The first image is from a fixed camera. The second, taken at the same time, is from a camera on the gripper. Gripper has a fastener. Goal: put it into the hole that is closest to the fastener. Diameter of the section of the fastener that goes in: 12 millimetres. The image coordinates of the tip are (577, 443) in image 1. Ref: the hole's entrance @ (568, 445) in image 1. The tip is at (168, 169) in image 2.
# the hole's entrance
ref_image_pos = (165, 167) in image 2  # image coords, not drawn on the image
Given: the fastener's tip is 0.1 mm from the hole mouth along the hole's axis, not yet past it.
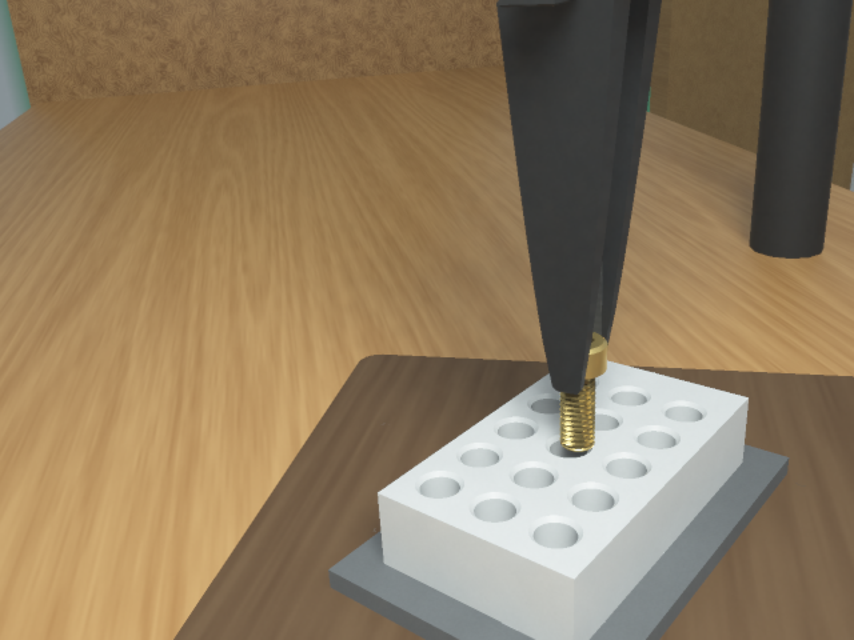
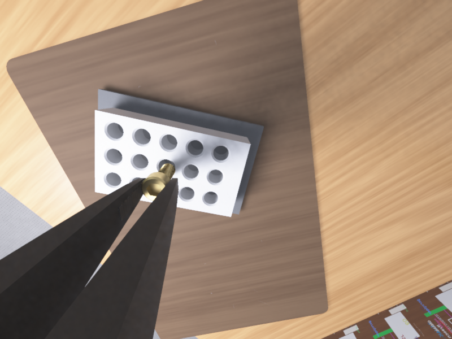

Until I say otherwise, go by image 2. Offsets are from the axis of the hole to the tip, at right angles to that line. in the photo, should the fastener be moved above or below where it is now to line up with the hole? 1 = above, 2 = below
1
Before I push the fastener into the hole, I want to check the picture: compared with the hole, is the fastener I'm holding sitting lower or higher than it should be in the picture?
lower
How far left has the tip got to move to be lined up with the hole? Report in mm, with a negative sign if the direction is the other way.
2.3
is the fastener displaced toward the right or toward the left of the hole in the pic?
toward the right
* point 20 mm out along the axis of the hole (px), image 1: (569, 393)
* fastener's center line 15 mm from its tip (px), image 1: (577, 404)
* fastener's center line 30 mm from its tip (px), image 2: (158, 184)
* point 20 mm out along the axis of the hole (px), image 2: (158, 176)
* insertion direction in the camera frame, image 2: [-0.01, -0.35, 0.94]
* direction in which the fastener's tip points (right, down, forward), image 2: [-0.01, -0.35, 0.94]
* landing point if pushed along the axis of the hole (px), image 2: (168, 169)
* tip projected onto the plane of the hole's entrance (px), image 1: (577, 443)
